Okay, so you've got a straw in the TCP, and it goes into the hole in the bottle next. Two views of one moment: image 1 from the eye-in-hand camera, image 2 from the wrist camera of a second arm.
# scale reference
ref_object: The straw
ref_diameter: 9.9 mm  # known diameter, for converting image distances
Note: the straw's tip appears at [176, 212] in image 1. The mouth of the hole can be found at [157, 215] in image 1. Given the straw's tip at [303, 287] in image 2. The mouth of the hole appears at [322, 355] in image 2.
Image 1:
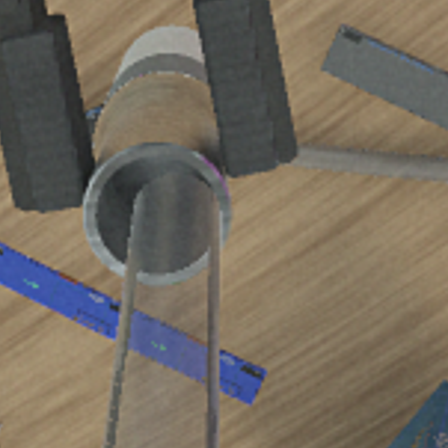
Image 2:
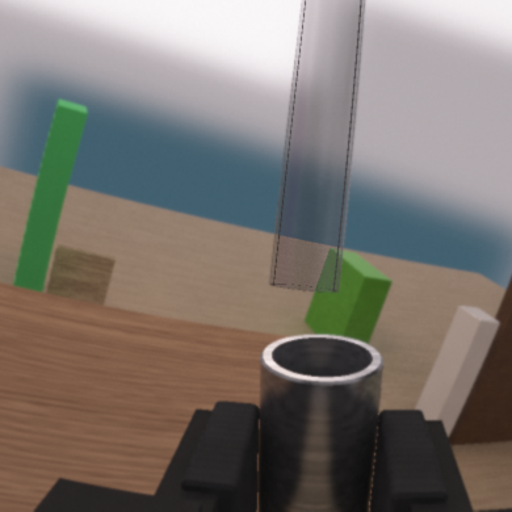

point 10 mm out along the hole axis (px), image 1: [155, 234]
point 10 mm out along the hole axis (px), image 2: [325, 293]
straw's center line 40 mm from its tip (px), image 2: [331, 19]
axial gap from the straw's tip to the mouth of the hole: 11.6 mm
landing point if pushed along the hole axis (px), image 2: [300, 361]
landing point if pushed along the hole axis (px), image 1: [177, 191]
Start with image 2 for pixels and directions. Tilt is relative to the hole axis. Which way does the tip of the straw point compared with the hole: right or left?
Left
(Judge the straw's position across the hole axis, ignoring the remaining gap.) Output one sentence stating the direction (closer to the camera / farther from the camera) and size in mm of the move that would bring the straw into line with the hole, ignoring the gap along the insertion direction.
Move it 2.5 mm farther from the camera.
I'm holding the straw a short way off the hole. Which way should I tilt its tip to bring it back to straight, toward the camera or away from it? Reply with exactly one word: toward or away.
away
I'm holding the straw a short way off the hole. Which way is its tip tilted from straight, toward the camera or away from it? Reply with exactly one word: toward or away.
toward
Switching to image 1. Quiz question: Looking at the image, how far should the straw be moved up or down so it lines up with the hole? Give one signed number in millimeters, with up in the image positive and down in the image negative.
-3.1 mm
